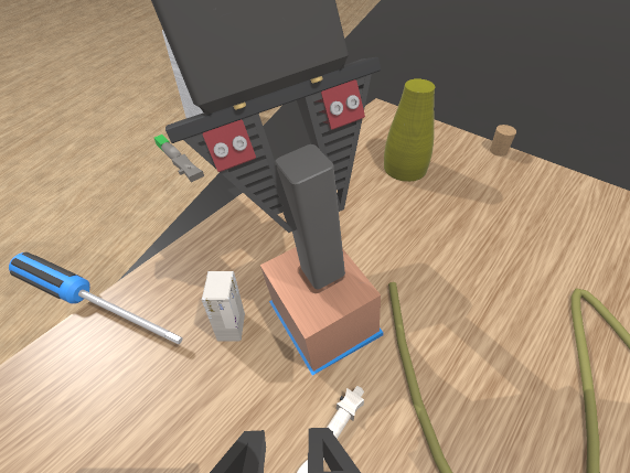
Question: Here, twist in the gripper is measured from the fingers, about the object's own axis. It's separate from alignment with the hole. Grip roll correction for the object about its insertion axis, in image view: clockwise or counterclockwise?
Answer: clockwise
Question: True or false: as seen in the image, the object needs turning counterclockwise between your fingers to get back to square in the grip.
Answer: False
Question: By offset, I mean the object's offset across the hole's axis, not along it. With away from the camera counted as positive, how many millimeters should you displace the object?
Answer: 3.6 mm
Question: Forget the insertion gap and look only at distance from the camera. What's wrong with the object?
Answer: Too close to the camera.
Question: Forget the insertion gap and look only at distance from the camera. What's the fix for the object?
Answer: Move it away from the camera.
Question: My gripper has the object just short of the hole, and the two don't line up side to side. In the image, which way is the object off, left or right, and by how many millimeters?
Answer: Right, 1.5 mm
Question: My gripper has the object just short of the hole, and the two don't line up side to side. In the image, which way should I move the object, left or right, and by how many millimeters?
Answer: Left, 1.5 mm
